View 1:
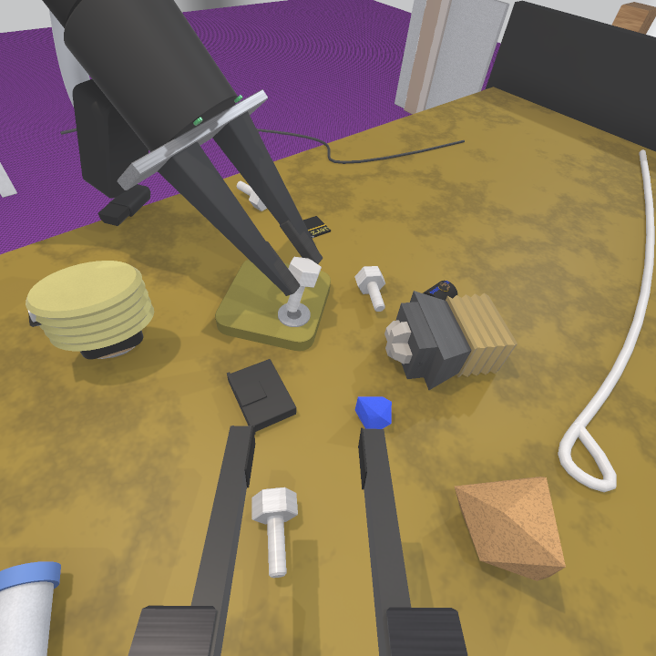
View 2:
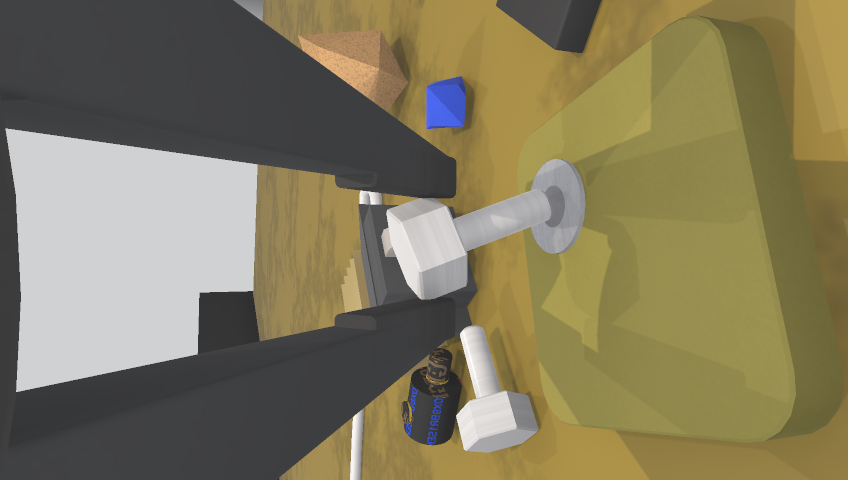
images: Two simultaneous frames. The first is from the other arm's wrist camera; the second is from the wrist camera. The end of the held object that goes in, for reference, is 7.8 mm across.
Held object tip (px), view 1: [291, 309]
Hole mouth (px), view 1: [294, 313]
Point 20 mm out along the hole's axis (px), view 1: [294, 293]
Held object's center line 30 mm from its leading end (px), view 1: [303, 271]
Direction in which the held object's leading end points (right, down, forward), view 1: [-0.31, 0.79, 0.53]
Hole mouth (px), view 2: [552, 206]
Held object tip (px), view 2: [545, 203]
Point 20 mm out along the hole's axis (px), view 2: [475, 204]
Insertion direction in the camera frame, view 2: [0.94, 0.00, 0.35]
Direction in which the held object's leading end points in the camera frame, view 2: [0.91, -0.34, 0.22]
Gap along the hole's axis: 3 mm
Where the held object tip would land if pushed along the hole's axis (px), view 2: [557, 203]
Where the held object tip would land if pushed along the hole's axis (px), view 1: [291, 313]

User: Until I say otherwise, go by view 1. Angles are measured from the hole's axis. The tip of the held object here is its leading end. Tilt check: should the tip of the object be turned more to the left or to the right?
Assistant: right

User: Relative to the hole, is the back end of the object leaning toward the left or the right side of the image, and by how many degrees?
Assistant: Toward the right side, 15 degrees

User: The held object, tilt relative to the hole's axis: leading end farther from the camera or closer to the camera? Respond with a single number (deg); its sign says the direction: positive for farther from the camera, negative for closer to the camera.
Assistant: -15

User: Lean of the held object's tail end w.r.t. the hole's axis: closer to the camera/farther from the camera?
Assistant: Farther

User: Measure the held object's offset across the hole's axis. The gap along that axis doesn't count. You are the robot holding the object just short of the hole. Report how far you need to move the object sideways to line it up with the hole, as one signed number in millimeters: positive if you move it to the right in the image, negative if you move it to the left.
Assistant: +2 mm

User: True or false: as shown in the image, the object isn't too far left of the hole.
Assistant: False

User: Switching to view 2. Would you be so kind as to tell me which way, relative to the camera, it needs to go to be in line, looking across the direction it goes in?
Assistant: Away from the camera

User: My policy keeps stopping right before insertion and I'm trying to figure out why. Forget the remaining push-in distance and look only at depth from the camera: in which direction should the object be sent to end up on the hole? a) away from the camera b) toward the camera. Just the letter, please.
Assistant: a
